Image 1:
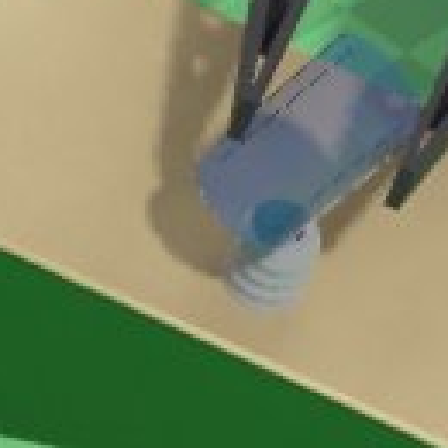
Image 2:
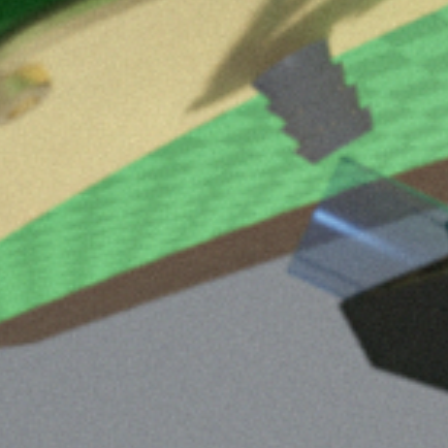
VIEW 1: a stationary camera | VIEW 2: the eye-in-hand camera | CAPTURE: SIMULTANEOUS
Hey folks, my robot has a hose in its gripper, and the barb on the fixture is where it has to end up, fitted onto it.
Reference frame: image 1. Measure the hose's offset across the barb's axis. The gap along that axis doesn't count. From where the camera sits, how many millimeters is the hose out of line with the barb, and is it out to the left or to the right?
8 mm, to the left
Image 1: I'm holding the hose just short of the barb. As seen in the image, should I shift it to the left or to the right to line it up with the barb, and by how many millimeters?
To the right, 8 mm
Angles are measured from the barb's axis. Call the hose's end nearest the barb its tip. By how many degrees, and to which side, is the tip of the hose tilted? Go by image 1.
25° to the left
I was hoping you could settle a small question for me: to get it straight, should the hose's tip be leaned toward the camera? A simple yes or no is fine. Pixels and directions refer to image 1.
No
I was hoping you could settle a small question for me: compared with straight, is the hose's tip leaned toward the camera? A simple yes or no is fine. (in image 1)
Yes
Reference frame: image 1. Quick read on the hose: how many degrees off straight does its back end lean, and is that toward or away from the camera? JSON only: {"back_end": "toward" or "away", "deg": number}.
{"back_end": "away", "deg": 21}
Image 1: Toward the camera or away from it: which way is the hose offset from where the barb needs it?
Toward
